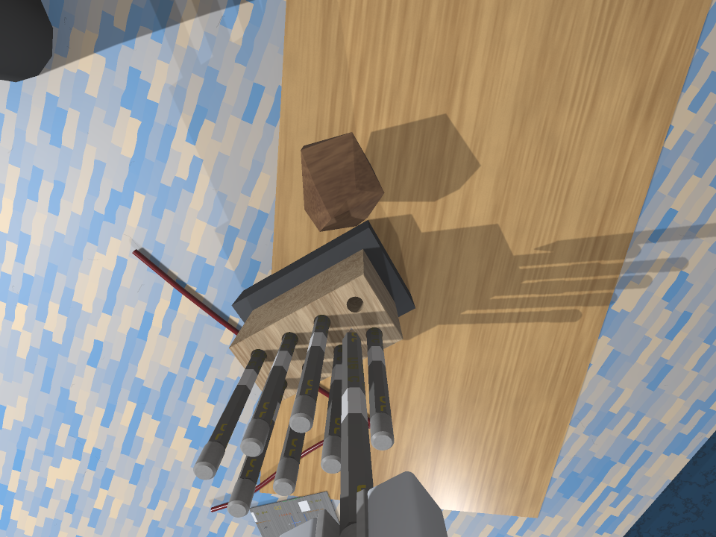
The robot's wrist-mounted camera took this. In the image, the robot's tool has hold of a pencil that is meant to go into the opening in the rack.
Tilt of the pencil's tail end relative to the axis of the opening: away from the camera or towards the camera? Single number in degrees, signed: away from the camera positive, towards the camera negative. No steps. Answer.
-1
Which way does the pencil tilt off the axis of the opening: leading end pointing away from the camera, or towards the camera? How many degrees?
Away, 1°
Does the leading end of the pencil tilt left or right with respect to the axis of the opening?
Left
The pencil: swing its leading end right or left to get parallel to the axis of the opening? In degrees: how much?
Right, 2°
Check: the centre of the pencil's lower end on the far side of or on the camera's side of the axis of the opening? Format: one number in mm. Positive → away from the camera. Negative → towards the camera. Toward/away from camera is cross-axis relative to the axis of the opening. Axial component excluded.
+3
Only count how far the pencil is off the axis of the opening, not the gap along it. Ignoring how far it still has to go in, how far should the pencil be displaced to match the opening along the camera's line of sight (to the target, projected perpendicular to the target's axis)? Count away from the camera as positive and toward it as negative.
-3 mm
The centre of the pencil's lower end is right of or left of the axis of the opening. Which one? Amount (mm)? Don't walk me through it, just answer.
Left, 2 mm
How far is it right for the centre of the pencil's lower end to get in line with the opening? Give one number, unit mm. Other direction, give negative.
+2
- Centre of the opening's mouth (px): (355, 304)
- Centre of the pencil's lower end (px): (351, 329)
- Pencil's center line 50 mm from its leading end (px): (353, 378)
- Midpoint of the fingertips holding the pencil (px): (359, 521)
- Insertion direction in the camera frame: [0.00, -0.30, 0.95]
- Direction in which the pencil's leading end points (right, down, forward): [-0.04, -0.28, 0.96]
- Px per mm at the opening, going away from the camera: 1.5
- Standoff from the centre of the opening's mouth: 28 mm
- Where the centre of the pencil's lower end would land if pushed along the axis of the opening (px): (352, 308)
